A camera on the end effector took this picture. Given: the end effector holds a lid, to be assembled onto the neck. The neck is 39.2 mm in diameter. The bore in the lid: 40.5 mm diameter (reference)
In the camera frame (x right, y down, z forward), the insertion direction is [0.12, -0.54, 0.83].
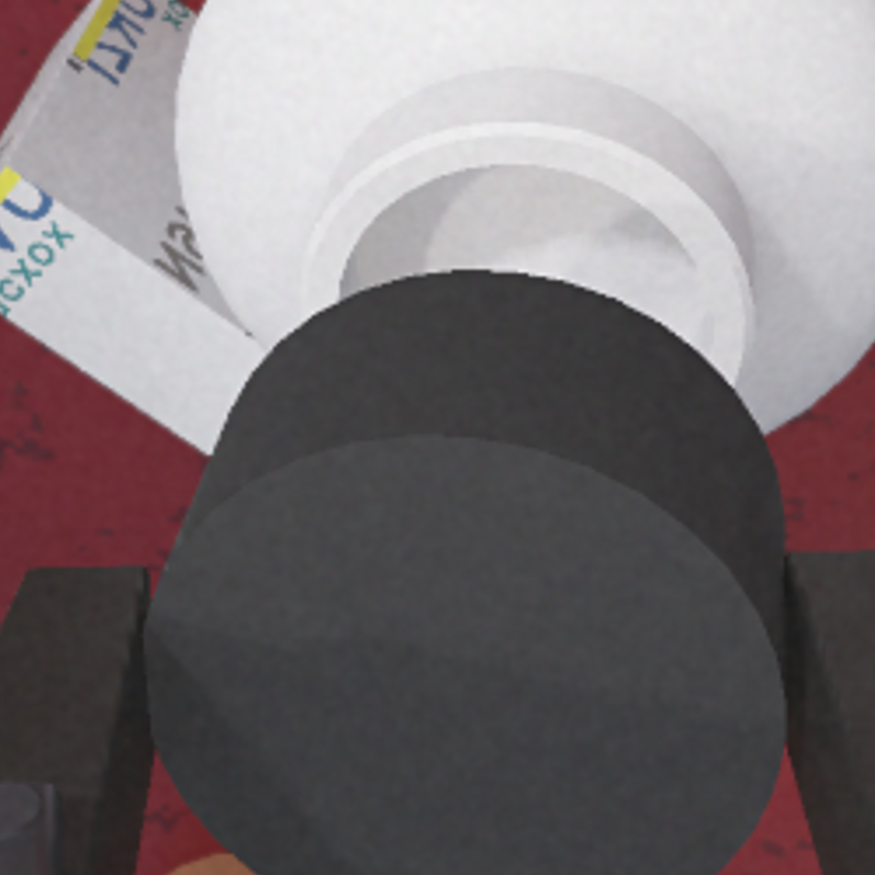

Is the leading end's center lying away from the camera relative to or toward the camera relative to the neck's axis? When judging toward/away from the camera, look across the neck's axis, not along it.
Away
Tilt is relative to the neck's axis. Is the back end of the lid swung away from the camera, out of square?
No
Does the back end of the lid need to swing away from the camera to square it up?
Yes
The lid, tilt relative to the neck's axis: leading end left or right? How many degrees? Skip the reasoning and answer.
Right, 1°
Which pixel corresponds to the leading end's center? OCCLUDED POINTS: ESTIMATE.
(495, 520)
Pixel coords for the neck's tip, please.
(523, 325)
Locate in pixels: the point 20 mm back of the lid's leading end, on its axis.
(462, 686)
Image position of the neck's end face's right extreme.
(740, 362)
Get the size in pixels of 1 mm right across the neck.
11.7
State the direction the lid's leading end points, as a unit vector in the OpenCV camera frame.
[0.13, -0.46, 0.88]
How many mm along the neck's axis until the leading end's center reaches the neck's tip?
23 mm
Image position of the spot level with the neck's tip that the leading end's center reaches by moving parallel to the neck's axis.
(524, 345)
